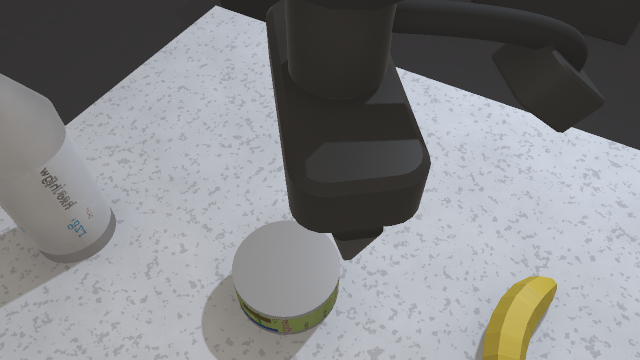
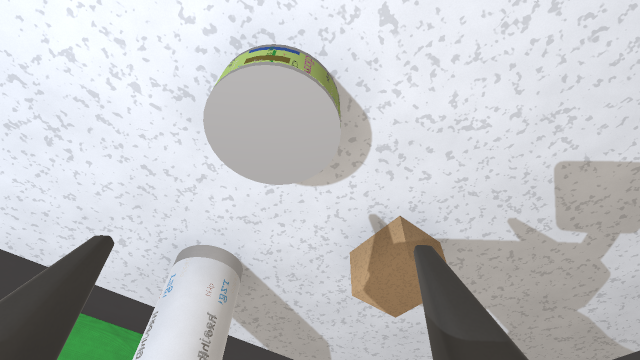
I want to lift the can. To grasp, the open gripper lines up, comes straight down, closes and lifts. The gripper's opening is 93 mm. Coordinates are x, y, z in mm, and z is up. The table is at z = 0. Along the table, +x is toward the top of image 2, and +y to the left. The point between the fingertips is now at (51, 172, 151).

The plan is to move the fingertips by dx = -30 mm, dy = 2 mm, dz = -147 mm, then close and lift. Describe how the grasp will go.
A finger hits the can on the way in.
